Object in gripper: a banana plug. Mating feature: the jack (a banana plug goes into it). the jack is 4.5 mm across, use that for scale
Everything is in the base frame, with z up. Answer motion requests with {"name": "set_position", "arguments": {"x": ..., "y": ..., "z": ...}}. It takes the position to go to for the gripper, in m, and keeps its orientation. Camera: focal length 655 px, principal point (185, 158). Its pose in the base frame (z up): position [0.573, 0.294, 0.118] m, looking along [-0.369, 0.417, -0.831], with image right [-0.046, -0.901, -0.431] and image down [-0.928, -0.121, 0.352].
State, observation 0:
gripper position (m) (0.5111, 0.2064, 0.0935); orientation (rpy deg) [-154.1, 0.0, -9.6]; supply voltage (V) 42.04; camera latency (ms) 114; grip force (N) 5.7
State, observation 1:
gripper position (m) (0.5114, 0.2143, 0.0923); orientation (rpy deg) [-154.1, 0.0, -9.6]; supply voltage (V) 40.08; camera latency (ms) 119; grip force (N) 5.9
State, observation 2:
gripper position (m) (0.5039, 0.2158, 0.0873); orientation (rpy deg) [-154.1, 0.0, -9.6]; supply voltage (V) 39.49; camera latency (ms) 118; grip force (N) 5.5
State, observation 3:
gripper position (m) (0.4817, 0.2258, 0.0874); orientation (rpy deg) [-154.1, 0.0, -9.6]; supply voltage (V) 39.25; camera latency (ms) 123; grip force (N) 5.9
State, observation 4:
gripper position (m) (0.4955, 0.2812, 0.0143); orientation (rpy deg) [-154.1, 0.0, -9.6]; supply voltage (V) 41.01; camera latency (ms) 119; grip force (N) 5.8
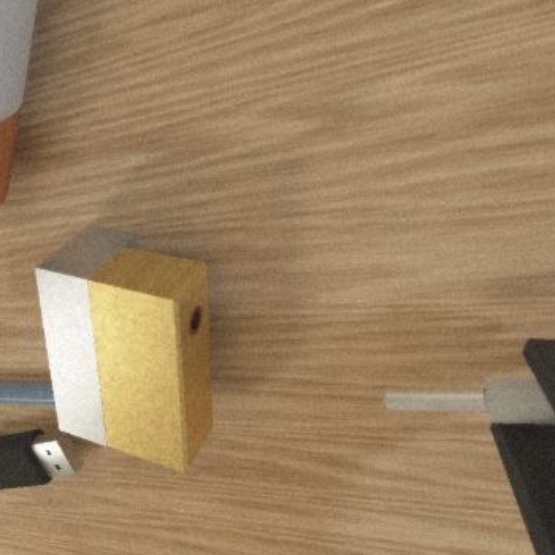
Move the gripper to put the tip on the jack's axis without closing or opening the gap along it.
{"name": "set_position", "arguments": {"x": 0.5000, "y": 0.2812, "z": 0.0110}}
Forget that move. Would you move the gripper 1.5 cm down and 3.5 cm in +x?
{"name": "set_position", "arguments": {"x": 0.5305, "y": 0.2812, "z": -0.0007}}
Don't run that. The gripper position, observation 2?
(0.5039, 0.2158, 0.0873)
